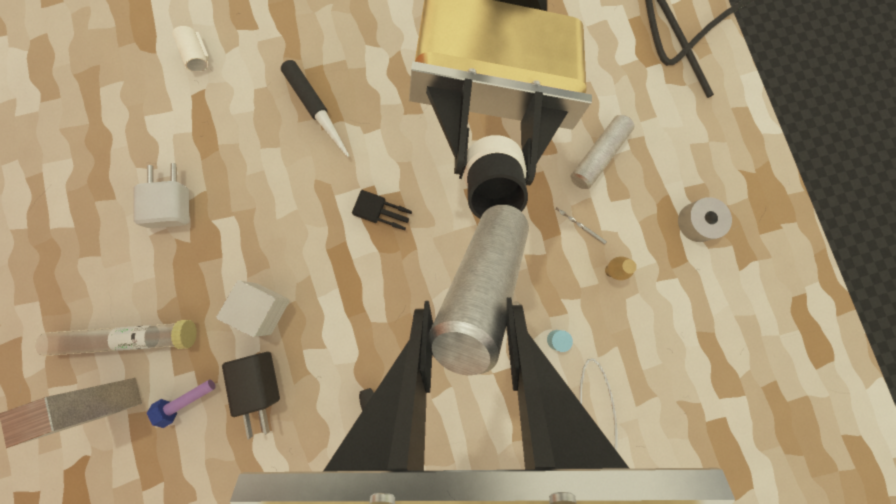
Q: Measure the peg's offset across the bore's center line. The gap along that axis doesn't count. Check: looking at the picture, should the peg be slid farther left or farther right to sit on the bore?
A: Farther left
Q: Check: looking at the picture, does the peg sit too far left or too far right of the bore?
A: Too far right
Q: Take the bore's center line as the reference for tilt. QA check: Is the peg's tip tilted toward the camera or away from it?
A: The tip is tilted 13° away from the camera.
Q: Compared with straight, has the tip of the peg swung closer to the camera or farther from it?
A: farther
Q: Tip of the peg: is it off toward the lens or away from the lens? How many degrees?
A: Away from the lens, 13°
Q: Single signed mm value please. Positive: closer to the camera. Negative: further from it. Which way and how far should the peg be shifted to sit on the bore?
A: -1
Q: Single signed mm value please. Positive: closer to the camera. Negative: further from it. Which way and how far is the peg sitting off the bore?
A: 1
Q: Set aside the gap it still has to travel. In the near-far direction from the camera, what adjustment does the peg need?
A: Move it farther from the camera.
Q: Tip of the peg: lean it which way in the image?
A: Left
